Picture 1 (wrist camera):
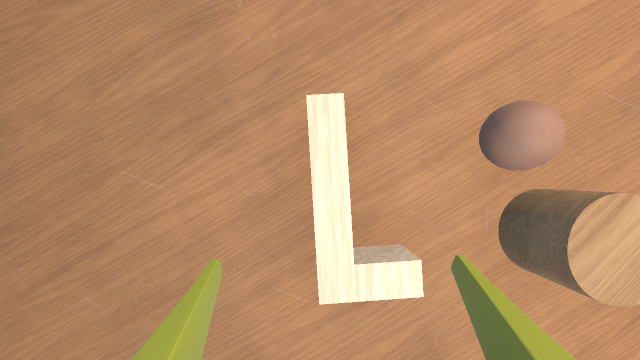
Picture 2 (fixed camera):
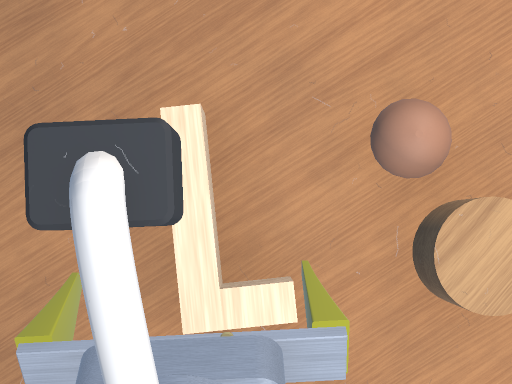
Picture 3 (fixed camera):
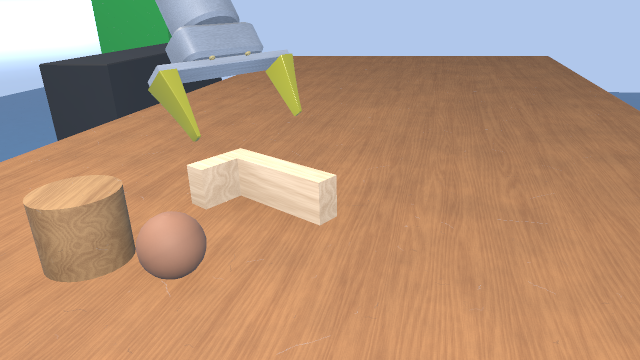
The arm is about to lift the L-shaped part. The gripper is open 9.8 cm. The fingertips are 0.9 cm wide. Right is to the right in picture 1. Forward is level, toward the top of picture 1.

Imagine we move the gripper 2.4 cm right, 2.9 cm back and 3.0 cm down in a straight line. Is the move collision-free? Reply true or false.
true
